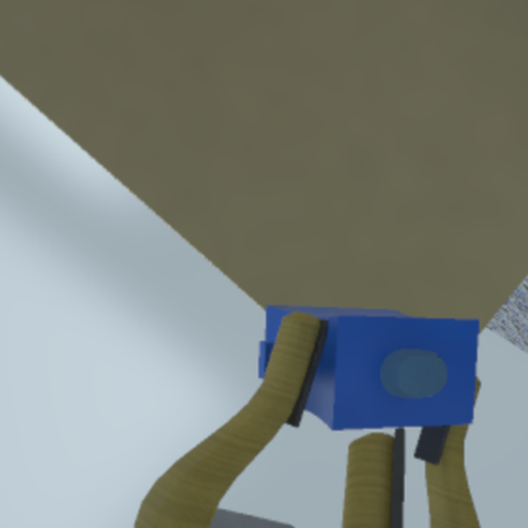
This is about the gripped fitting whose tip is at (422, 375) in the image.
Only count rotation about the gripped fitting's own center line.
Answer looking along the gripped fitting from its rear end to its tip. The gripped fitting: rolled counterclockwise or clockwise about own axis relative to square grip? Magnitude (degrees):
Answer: 16° clockwise
